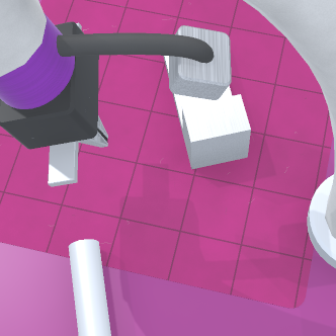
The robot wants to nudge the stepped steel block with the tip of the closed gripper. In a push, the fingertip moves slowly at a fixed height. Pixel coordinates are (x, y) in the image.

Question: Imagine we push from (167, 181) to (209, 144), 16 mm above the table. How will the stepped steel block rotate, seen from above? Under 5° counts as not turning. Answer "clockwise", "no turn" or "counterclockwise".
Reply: counterclockwise
